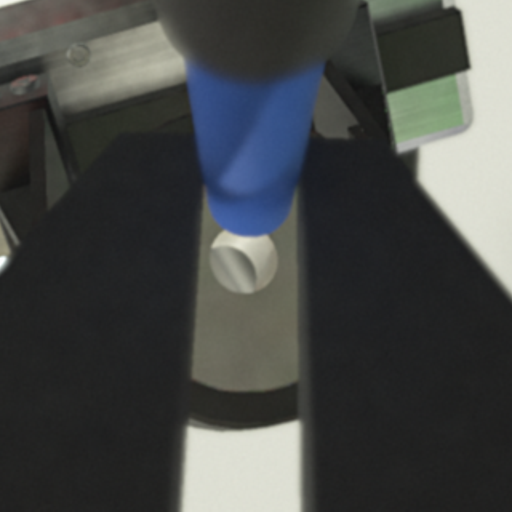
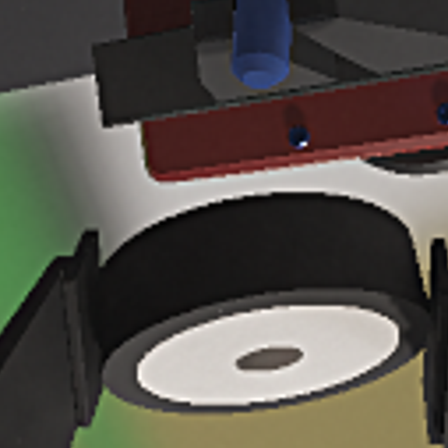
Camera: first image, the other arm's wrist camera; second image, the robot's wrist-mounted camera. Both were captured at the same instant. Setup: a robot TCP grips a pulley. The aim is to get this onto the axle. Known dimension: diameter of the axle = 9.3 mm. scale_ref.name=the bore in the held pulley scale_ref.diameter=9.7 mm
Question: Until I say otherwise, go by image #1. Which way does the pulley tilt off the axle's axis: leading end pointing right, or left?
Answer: Right
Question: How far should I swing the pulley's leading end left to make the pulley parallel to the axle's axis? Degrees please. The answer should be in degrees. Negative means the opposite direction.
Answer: 12
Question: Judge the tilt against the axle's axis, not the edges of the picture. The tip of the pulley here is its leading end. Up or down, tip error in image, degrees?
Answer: Up 2°
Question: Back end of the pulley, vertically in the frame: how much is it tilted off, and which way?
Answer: 2°, down
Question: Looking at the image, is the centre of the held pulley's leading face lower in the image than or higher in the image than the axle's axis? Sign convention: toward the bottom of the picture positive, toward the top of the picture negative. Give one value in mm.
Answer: 1.5
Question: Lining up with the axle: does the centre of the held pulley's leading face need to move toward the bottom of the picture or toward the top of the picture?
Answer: Up
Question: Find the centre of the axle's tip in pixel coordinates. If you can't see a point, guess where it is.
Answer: (249, 199)
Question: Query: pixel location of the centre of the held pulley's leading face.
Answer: (244, 258)
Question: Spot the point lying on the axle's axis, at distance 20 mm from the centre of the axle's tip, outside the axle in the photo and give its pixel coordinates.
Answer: (249, 232)
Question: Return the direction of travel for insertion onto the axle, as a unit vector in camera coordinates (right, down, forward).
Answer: [-0.05, -0.29, -0.96]
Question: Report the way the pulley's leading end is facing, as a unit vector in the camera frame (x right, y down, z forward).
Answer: [0.15, -0.32, -0.93]
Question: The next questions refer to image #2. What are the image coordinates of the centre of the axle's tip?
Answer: (259, 79)
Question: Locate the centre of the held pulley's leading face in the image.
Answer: (254, 268)
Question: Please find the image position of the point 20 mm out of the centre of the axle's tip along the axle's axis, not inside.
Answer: (251, 192)
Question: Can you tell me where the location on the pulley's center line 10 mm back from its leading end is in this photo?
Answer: (264, 333)
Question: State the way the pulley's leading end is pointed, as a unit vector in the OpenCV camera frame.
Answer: [-0.14, -0.86, 0.49]
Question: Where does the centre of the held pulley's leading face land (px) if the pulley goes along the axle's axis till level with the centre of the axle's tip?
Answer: (266, 84)
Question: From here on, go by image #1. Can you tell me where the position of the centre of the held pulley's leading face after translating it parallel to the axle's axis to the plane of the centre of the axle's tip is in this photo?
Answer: (244, 213)
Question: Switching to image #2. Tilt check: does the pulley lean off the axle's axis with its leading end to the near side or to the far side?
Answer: Far side
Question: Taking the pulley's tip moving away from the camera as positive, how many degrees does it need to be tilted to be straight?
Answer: -2°
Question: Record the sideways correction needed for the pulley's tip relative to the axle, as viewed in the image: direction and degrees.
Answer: Right, 12°
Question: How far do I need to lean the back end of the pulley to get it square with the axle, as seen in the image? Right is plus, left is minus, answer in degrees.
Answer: -12°
